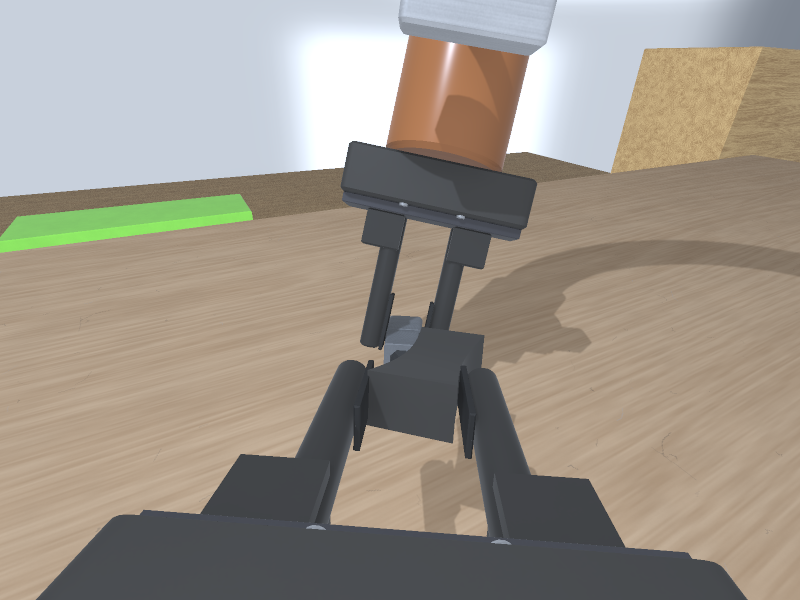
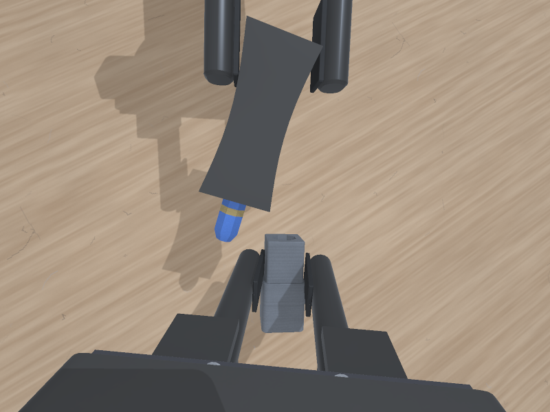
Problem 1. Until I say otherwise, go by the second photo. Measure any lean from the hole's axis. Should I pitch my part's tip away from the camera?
No.
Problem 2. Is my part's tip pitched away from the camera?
Yes.
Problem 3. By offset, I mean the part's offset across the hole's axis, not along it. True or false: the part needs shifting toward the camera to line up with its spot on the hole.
False
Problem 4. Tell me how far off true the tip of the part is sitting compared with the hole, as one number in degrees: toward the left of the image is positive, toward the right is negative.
15.3°
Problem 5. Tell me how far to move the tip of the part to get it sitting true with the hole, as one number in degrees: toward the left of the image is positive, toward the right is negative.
-15.3°
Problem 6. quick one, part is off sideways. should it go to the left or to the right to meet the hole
to the right
